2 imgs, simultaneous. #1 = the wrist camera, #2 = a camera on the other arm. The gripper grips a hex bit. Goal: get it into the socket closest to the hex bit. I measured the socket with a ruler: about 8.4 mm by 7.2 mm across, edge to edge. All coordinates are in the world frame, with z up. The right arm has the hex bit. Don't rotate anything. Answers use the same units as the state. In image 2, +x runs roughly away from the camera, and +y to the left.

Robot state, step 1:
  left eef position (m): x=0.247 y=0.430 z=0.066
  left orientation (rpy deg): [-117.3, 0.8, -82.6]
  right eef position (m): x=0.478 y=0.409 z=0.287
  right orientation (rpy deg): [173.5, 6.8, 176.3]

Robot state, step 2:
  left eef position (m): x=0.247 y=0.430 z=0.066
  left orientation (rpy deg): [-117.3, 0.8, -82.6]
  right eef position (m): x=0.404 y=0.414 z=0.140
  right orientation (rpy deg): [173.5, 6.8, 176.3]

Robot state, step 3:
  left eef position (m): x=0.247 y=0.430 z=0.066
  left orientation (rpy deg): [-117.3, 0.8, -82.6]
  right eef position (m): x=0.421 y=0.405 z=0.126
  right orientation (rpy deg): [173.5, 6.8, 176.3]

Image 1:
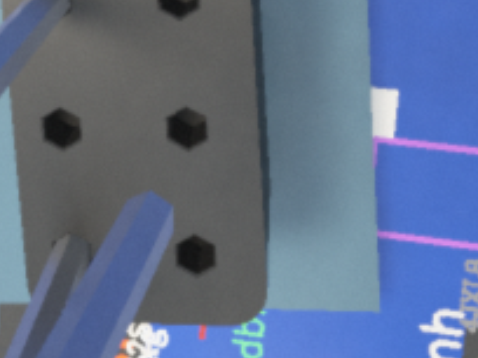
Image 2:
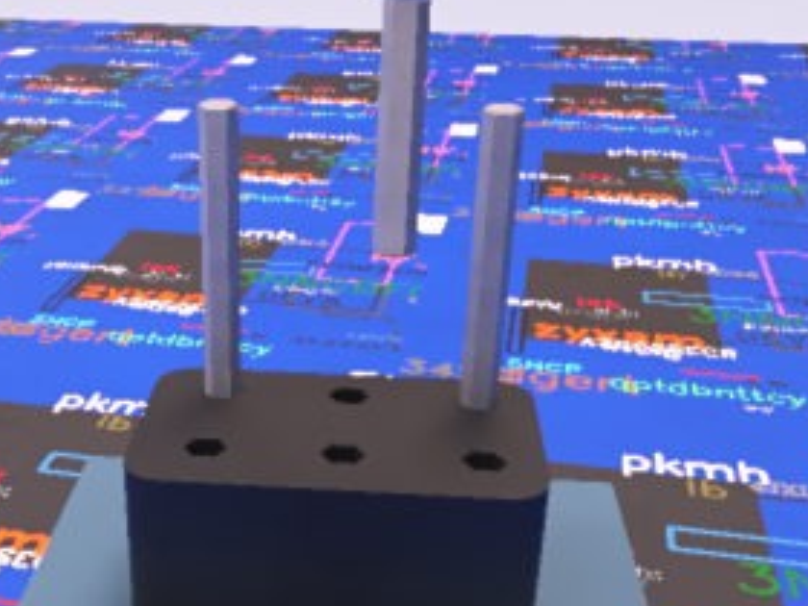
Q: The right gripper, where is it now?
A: x=0.421 y=0.405 z=0.126
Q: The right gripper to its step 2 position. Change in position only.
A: x=-0.017 y=0.009 z=0.014
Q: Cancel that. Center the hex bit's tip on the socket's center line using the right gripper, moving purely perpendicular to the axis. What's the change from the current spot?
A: x=0.000 y=0.007 z=0.000
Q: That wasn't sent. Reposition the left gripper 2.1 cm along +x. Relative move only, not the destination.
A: x=0.021 y=0.000 z=0.000
